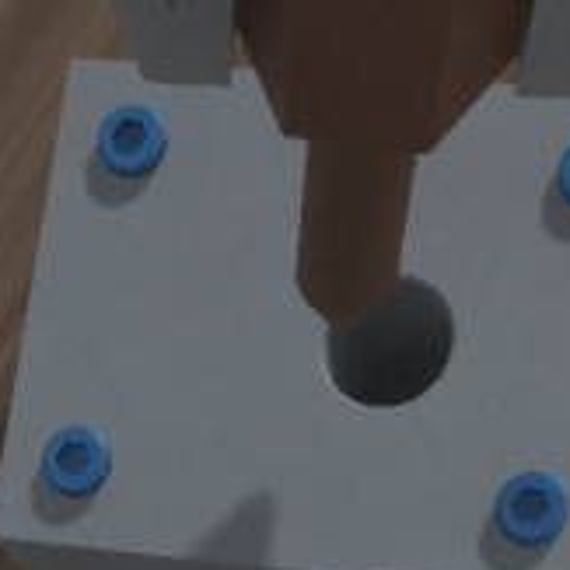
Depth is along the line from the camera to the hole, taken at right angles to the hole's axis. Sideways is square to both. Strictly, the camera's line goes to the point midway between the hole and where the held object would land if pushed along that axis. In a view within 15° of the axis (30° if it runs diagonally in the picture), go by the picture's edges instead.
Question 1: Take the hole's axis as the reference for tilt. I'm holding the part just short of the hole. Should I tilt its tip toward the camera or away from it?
Away from the camera.
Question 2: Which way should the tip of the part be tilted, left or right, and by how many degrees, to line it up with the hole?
Right, 15 degrees
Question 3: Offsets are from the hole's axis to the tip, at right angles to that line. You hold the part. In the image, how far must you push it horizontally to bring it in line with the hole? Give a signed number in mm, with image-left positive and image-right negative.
-1.7 mm
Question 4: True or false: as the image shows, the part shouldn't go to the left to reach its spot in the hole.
True
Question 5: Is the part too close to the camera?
No.
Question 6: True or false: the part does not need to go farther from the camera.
True
